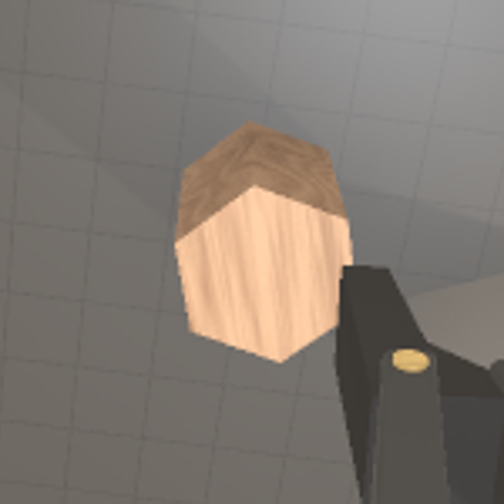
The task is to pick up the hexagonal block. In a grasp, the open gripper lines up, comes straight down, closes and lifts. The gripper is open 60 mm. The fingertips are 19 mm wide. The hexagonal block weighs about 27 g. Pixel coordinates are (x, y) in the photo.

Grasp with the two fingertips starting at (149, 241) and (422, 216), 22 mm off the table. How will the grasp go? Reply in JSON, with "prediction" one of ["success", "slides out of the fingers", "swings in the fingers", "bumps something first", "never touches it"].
{"prediction": "success"}
